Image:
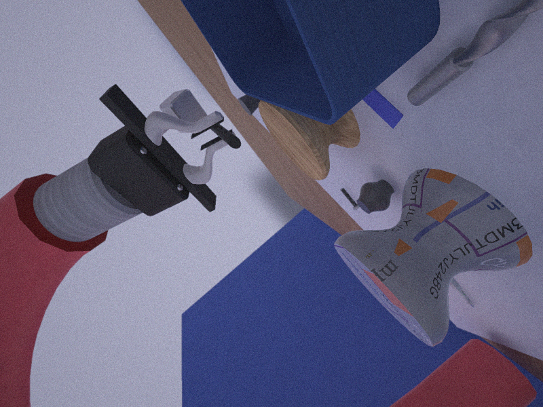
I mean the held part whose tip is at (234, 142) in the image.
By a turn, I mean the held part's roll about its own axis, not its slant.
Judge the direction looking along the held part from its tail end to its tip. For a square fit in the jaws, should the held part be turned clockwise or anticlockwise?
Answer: anticlockwise

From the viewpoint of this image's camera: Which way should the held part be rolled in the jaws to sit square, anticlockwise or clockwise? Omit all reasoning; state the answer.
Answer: clockwise

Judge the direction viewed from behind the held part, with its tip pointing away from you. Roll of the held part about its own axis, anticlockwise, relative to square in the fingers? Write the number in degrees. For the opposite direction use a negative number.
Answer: -16

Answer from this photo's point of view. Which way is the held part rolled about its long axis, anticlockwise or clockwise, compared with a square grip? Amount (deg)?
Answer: anticlockwise, 16°
